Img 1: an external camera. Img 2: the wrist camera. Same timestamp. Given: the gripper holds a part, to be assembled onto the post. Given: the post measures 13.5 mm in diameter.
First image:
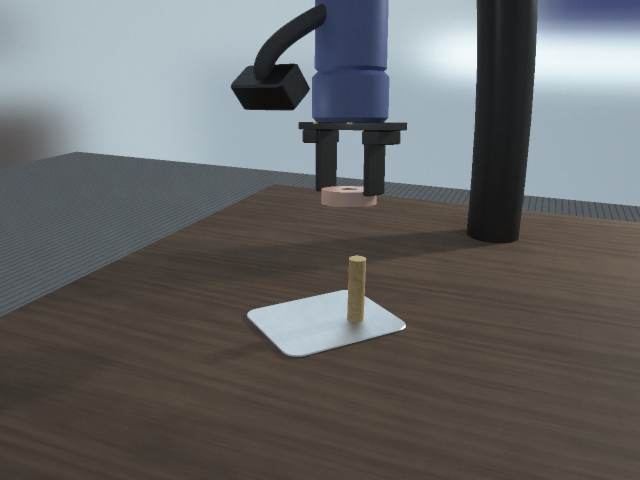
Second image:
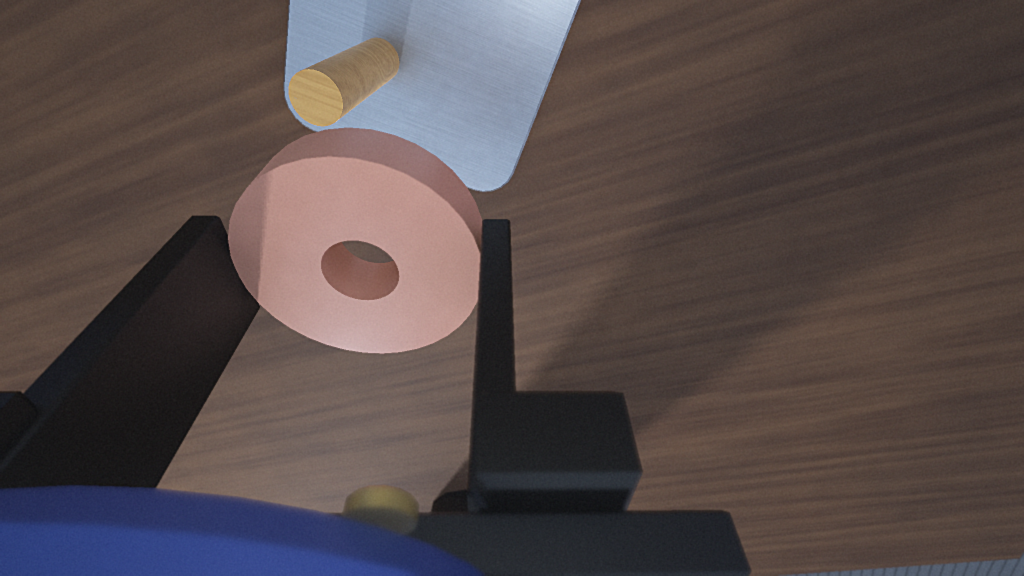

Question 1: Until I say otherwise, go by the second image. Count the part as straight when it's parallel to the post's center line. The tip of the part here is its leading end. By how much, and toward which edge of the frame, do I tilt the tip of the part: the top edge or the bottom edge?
4.9° toward the bottom edge

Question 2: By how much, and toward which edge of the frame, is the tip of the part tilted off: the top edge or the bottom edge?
4.9° toward the top edge

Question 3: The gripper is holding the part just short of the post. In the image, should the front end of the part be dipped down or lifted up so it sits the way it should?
down

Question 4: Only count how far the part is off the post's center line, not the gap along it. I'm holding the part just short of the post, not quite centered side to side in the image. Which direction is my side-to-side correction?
Leftward.

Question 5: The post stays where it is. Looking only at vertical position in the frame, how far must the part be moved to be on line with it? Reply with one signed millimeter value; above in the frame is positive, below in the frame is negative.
+17 mm

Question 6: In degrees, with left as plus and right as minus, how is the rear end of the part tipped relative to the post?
-5.1°

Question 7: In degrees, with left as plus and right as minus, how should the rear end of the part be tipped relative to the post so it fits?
+5.1°
